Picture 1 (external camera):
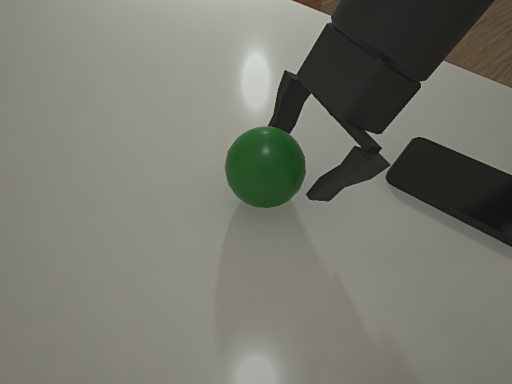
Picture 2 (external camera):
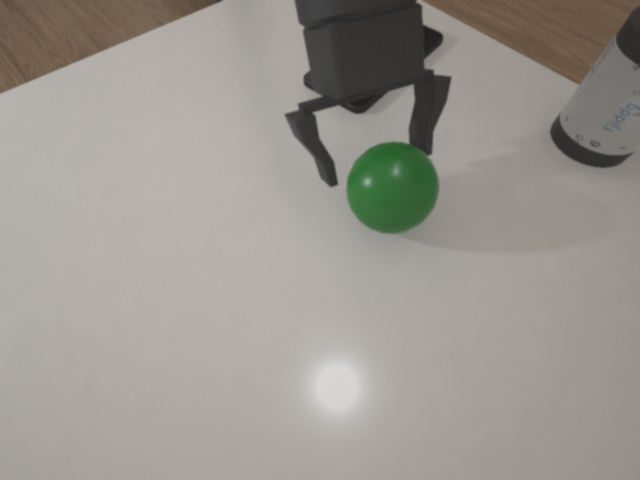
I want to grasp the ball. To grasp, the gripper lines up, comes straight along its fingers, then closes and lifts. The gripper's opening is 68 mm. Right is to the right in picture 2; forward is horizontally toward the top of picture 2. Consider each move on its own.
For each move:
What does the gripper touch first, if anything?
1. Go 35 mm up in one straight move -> Nothing
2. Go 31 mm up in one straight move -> Nothing
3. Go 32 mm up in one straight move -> Nothing
